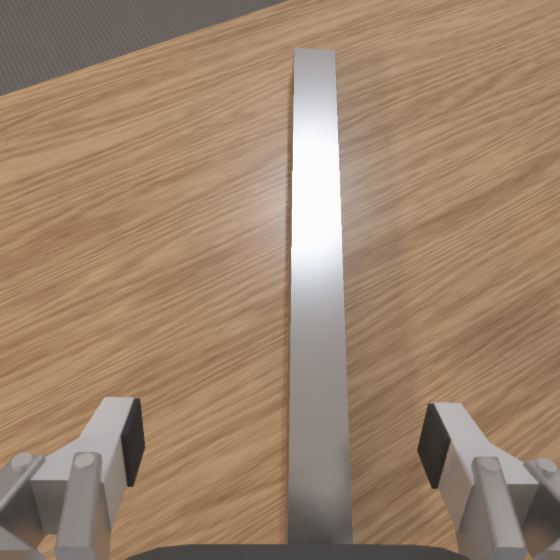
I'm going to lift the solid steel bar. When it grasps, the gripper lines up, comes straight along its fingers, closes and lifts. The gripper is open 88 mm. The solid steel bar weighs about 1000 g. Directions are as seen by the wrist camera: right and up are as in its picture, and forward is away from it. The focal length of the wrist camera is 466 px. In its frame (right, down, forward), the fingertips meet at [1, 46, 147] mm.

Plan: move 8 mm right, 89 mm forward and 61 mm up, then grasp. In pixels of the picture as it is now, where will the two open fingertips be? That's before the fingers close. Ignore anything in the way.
[211, 246] and [384, 252]

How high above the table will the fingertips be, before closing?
15 mm

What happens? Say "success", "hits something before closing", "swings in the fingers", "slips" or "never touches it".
success

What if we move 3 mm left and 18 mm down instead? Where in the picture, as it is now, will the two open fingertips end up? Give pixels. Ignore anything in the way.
[132, 479] and [411, 481]

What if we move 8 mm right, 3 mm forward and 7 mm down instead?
[172, 443] and [444, 446]
